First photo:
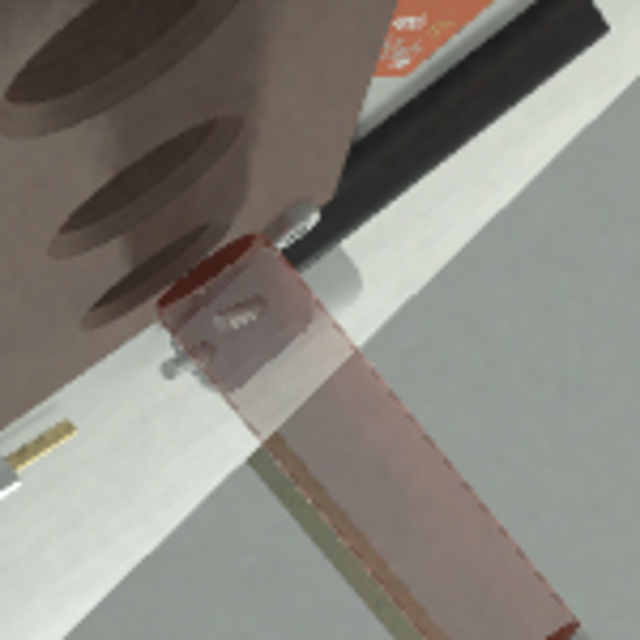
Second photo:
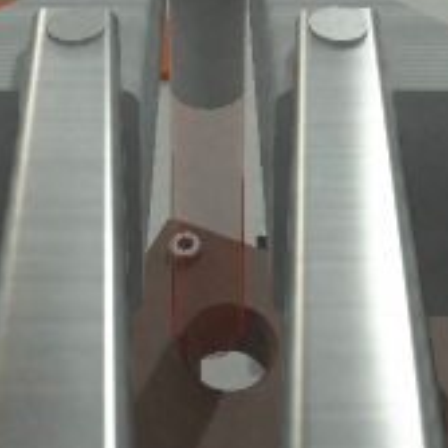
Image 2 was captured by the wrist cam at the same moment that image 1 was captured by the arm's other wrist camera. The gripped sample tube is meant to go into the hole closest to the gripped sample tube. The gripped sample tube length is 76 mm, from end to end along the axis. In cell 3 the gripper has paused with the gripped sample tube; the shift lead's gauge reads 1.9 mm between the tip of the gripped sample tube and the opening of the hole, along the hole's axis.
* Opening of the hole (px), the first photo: [156, 274]
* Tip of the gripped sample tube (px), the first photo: [207, 270]
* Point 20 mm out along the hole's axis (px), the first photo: [332, 486]
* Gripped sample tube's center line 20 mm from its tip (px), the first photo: [380, 482]
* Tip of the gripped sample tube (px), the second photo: [207, 330]
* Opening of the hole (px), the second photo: [228, 345]
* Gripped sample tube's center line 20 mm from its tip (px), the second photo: [207, 204]
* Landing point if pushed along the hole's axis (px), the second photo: [207, 342]
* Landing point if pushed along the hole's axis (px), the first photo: [189, 249]

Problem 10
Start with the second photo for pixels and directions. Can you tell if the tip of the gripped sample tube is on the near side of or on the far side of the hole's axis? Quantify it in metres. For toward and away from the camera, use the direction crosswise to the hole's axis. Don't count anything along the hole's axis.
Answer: 0.0004 m to the far side

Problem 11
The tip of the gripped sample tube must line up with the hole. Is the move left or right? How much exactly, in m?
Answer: 0.0030 m right

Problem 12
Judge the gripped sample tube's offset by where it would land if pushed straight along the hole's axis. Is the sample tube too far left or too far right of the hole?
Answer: left
